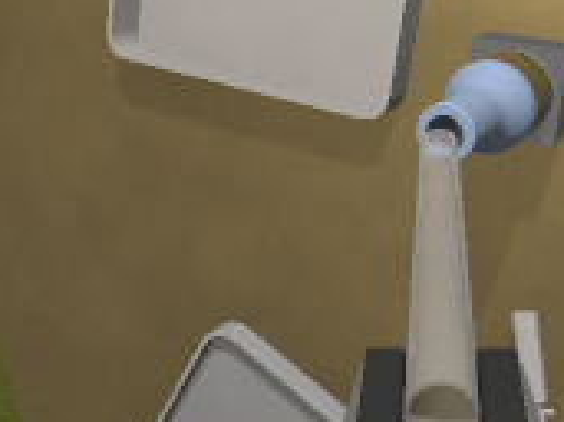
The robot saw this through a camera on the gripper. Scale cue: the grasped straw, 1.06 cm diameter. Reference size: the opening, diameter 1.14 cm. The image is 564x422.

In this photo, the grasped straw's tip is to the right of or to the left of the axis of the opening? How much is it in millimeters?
0 mm
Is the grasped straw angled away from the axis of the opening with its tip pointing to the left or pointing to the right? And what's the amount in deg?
left, 18.2 degrees
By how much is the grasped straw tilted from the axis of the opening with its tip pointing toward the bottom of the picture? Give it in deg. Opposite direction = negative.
-7.5
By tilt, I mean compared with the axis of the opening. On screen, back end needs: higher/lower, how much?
Higher, 7.5°
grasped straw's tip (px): (438, 146)
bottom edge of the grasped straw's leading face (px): (438, 164)
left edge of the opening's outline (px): (425, 133)
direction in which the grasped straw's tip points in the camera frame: [0.02, -0.28, 0.96]
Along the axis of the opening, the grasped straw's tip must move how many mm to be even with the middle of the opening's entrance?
Can't tell exactly at this size: probably 0 to 20 mm. A closer look would settle it.
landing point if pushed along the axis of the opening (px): (444, 142)
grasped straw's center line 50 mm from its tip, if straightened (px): (365, 194)
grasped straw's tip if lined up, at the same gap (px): (438, 138)
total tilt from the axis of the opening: 19.8 degrees
